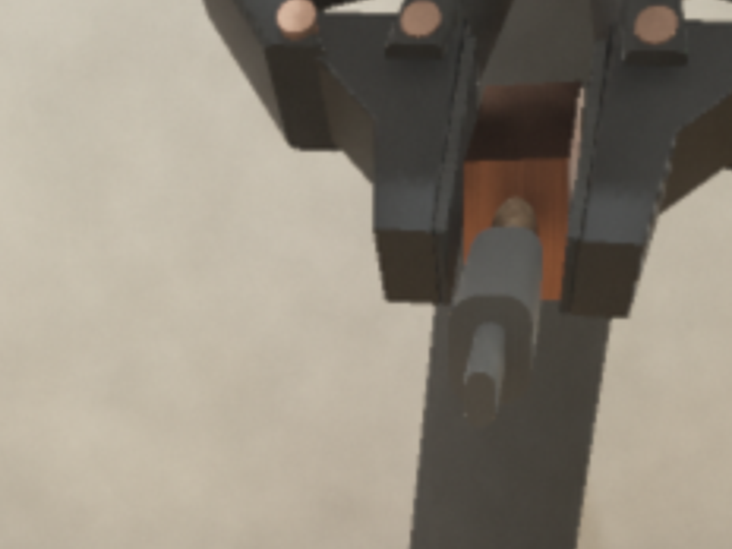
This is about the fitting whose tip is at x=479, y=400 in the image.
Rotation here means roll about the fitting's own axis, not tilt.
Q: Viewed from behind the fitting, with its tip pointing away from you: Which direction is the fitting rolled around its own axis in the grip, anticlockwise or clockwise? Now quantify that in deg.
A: clockwise, 5°

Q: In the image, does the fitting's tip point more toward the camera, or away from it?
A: toward
